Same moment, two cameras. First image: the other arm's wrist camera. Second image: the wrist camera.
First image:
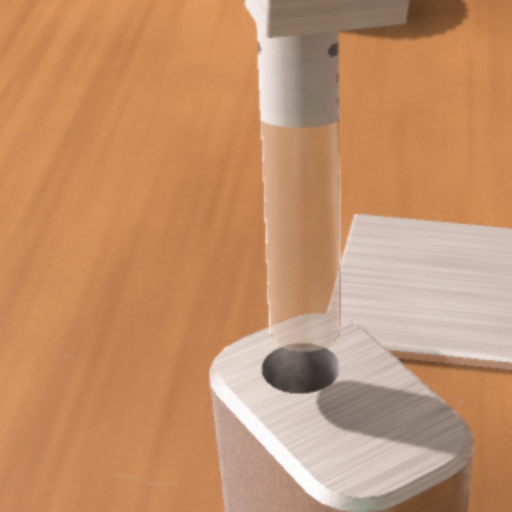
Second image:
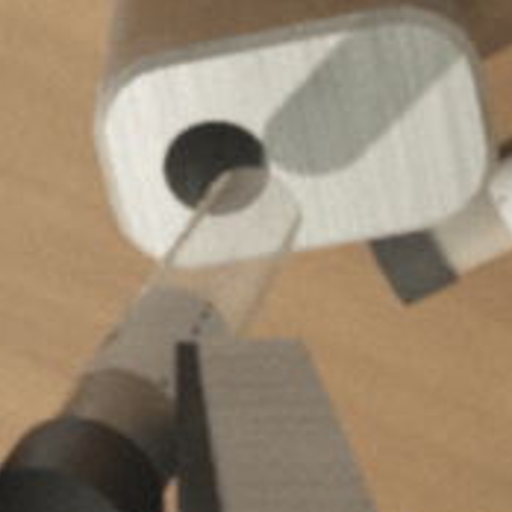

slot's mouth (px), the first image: [300, 367]
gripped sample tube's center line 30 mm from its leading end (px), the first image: [300, 112]
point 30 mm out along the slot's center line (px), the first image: [292, 182]
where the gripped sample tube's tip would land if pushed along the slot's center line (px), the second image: [252, 172]
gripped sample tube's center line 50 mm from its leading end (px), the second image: [97, 472]

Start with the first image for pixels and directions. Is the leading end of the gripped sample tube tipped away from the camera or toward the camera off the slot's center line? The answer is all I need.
toward
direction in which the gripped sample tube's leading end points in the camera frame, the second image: [0.34, -0.21, 0.92]
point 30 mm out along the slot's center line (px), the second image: [217, 326]
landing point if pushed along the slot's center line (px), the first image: [307, 384]
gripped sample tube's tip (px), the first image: [305, 338]
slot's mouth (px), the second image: [216, 168]

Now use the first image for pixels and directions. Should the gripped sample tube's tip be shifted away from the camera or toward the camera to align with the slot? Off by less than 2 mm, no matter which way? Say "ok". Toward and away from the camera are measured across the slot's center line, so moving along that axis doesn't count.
away

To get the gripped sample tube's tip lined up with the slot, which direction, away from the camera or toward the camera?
away
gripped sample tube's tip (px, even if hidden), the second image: [255, 210]
